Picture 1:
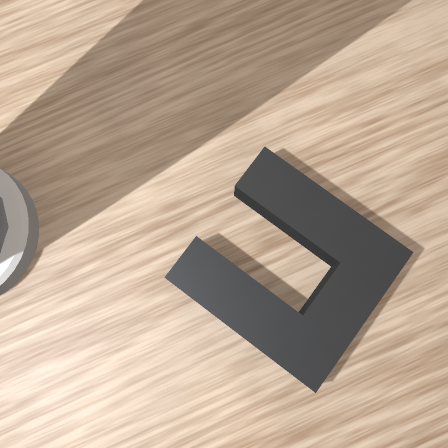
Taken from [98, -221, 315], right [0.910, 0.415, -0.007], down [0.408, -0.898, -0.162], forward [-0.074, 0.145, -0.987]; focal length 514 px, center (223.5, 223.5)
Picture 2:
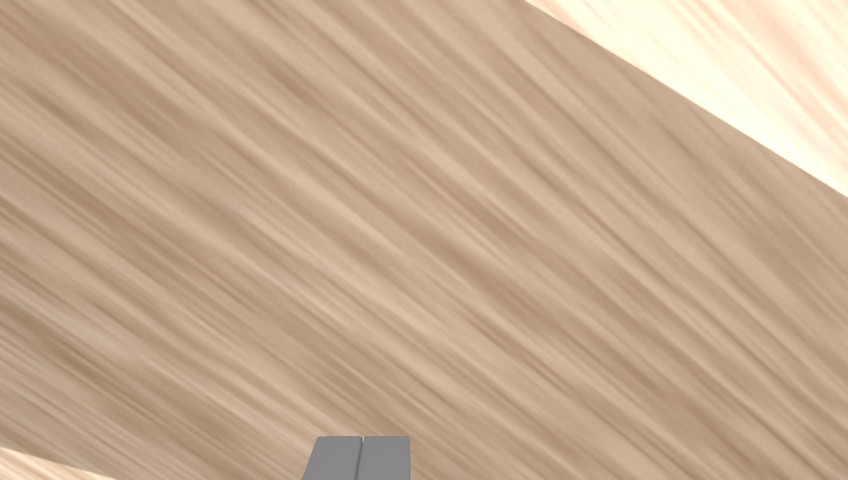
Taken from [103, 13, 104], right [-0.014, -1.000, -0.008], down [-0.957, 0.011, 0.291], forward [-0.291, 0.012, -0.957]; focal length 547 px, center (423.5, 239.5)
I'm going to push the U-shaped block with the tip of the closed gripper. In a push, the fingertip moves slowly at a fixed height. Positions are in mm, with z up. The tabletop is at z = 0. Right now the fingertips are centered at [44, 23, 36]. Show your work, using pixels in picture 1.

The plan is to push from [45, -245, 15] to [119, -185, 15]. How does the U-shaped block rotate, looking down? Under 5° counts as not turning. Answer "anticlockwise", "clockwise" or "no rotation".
Center of mass: [294, 272]
Path: [127, 308] to [286, 266]
Looking along the push, its line passes 4 mm left of the center of mass.
The fingertip meets that side 39° from head-on, so it slides along it, and the force ends up left of the center of mass.
That turns it clockwise.
Answer: clockwise
